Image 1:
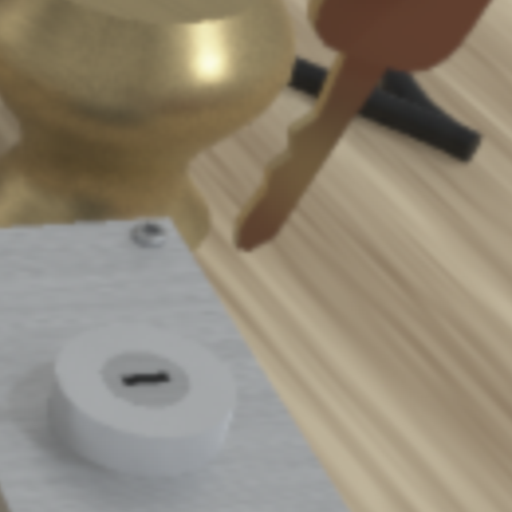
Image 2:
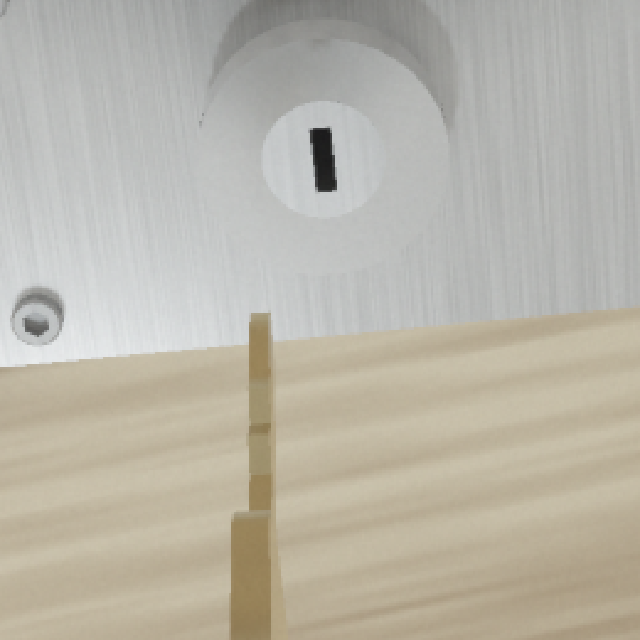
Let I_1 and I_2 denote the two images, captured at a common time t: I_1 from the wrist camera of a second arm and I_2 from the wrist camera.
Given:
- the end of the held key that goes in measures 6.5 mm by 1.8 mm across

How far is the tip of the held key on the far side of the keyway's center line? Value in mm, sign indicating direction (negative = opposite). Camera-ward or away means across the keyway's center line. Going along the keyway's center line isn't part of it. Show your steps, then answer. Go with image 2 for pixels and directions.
Image 2: tip at (261, 320), keyway at (323, 159)
Image 1: tip at (240, 246), keyway at (145, 379)
Let g be the gap along the axis, d the offset away from image 2's camera, and s the offset to the right in image 2
s ≈ -5.7 mm
In image 2 it looks 14.2 mm out along the axis: 0.35 g + 0.94 d + 0.04 s = 14.2
In image 1 it looks 19.3 mm out along the axis: 0.81 g + 0.22 d + 0.55 s = 19.3
Solving: g = 26.2 mm, d = 5.6 mm
Answer: 5.6
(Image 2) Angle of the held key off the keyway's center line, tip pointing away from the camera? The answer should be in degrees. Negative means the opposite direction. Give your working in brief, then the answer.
Tip at (261, 320)
30 mm back along its center line: (262, 584)
If it were straight, that would be at (252, 490)
The difference has a component of 103.5 px away from the camera
At about 11.33 px/mm, that's 103.5 / 11.33 = 9.1 mm
Its tail end leans asin(9.1 / 30) = 18° that way, so its tip points towards the camera
Answer: -18
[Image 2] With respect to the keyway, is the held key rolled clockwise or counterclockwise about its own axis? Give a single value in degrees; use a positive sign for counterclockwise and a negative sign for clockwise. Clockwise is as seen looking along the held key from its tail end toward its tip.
-2
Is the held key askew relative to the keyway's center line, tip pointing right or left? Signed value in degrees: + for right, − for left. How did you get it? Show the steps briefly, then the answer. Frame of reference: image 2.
Tip at (261, 320)
30 mm back along its center line: (262, 584)
If it were straight, that would be at (252, 490)
The difference has a component of 9.9 px right
At about 13.13 px/mm, that's 9.9 / 13.13 = 0.8 mm
Its tail end leans asin(0.8 / 30) = 2° that way, so its tip points left
Answer: -2
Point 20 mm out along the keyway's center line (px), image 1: (177, 261)
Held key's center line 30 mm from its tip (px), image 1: (370, 44)
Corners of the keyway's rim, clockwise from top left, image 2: (309, 128), (331, 126), (337, 190), (316, 192)
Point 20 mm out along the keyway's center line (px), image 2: (325, 236)
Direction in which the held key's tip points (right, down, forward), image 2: [-0.04, -0.65, 0.76]
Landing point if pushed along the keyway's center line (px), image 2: (266, 210)
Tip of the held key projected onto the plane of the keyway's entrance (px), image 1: (194, 404)
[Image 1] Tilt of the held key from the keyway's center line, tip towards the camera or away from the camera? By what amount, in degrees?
Towards, 8 deg
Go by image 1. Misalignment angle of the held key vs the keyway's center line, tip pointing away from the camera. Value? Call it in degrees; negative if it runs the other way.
-8
